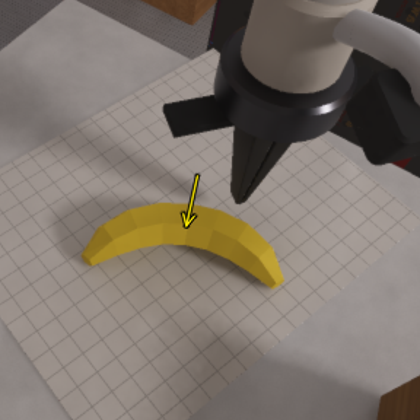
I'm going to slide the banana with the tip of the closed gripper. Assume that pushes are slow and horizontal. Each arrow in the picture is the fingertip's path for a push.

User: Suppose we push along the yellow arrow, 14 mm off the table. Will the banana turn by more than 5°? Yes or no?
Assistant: No
